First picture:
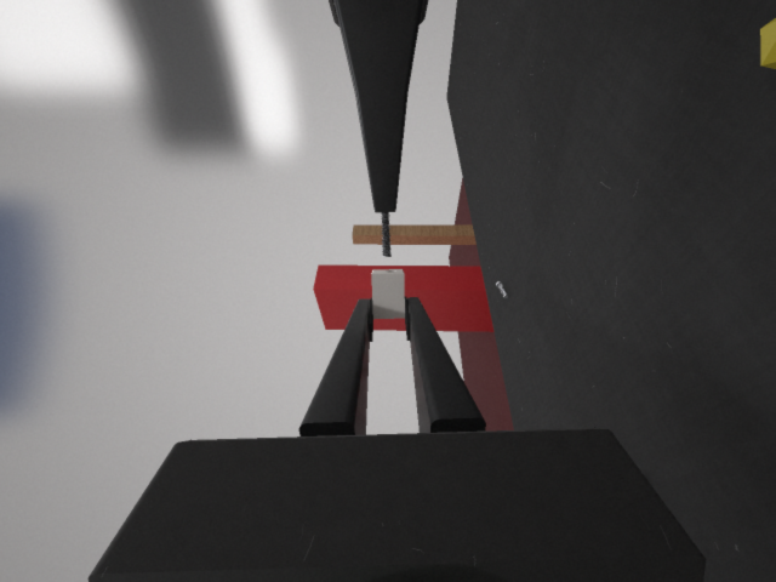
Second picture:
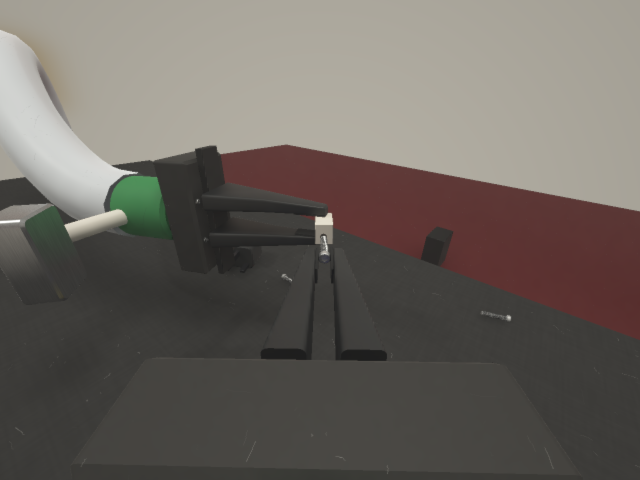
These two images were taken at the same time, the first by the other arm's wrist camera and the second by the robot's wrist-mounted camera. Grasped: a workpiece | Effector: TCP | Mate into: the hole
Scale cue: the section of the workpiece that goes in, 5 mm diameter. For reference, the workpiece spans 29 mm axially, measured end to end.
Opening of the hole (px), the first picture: (391, 271)
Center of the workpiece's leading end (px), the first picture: (386, 256)
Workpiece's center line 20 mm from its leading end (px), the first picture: (385, 216)
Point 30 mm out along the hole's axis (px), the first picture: (389, 211)
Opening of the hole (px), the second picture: (323, 236)
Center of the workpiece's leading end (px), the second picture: (323, 238)
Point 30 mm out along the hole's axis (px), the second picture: (324, 256)
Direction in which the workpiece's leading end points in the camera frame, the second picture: [0.00, -0.44, 0.90]
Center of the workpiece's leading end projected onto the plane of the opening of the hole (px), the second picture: (323, 234)
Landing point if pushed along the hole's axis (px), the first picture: (387, 271)
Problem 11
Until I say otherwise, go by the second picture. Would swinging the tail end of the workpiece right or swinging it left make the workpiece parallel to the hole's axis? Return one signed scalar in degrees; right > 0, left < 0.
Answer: 0
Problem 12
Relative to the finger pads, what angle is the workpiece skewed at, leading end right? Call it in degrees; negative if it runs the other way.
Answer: -1
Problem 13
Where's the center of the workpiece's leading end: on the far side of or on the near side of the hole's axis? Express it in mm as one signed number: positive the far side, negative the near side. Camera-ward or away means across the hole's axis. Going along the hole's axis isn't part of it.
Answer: -2
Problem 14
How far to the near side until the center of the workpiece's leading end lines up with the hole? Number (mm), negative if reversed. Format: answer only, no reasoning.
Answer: -2
